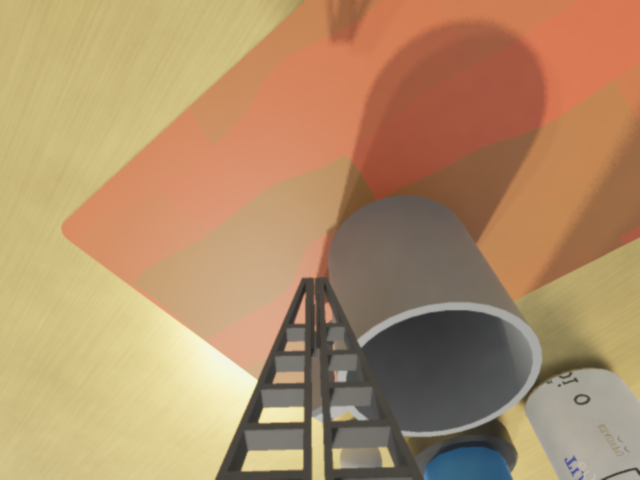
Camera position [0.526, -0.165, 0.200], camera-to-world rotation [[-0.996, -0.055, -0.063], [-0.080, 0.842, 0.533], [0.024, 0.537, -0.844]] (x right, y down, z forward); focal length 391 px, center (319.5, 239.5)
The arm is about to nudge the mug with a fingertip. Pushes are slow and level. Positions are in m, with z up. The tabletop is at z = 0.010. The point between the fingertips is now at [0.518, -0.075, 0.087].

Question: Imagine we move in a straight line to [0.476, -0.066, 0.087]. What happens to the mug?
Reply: It slides, and turns clockwise by about 20° (seen from above).

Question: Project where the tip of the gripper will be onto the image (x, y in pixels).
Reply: [422, 305]

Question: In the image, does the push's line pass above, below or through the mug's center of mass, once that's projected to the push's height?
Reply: Above it
